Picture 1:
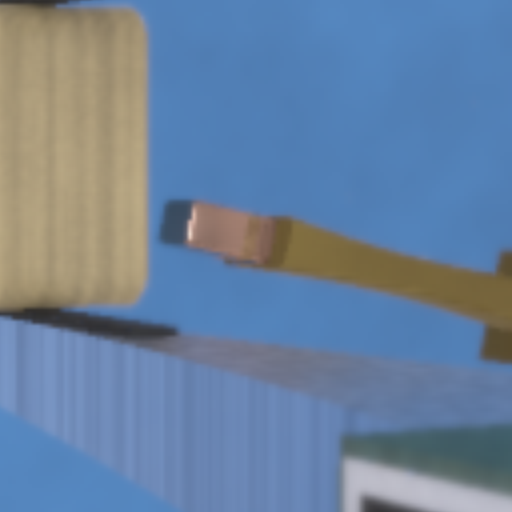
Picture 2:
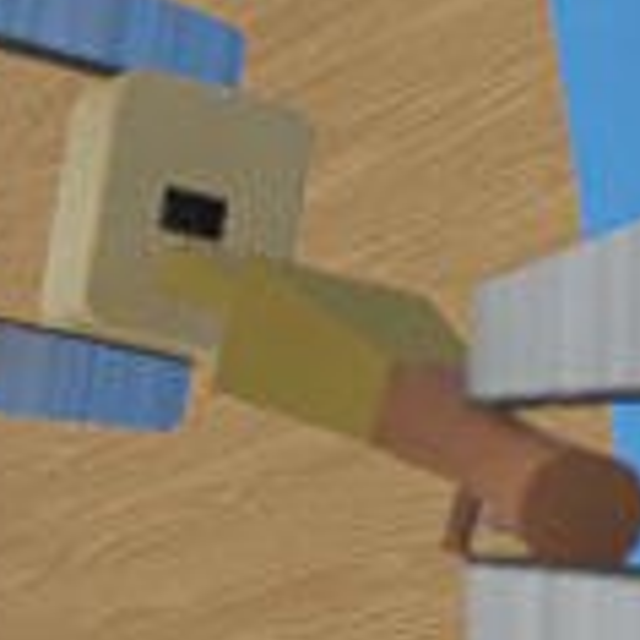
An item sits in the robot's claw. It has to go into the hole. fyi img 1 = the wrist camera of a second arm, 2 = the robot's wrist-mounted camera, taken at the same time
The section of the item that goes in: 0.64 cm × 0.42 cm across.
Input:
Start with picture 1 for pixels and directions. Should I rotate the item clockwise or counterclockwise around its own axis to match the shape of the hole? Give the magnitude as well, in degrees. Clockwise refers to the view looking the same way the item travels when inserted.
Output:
counterclockwise, 1°
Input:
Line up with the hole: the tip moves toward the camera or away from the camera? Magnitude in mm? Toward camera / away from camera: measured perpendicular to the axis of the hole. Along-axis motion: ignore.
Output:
0 mm
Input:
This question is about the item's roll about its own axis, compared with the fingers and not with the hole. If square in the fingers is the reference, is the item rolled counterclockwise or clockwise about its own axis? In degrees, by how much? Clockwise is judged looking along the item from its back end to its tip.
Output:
clockwise, 11°
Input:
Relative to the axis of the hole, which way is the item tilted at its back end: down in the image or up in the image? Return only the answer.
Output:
down
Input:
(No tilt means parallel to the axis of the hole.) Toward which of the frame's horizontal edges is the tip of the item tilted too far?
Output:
Toward the top edge
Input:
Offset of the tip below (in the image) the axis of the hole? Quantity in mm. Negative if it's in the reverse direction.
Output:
6
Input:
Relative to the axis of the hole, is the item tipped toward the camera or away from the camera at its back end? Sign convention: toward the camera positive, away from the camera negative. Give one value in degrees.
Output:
1
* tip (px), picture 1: [175, 221]
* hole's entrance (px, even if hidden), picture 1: [102, 157]
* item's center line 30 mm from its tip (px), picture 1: [454, 288]
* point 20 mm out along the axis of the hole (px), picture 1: [298, 155]
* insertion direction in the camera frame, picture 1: [-0.95, 0.02, -0.30]
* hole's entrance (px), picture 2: [193, 214]
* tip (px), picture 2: [203, 268]
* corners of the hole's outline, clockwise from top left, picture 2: [165, 183], [229, 199], [222, 245], [157, 230]
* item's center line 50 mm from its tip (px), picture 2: [356, 366]
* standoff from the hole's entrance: 7 mm
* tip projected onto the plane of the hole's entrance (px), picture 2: [181, 274]
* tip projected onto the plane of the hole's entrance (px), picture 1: [103, 223]
